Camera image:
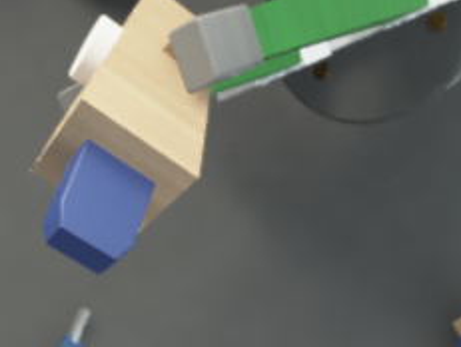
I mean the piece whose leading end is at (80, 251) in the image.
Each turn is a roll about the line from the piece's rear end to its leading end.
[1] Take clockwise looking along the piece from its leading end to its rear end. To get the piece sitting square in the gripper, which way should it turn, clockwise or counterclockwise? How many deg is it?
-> 20° clockwise

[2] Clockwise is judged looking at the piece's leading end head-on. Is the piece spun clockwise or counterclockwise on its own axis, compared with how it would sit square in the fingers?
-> counterclockwise
